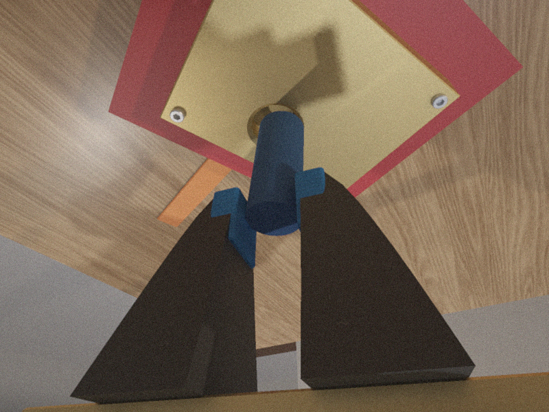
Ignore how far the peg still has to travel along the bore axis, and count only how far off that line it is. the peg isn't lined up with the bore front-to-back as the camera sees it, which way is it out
forward, toward the camera

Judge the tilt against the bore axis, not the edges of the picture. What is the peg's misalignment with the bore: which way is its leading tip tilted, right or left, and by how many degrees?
Right, 4 degrees

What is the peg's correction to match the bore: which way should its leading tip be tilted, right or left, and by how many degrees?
Left, 4 degrees

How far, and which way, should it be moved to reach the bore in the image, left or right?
2 mm left

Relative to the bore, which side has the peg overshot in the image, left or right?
Right
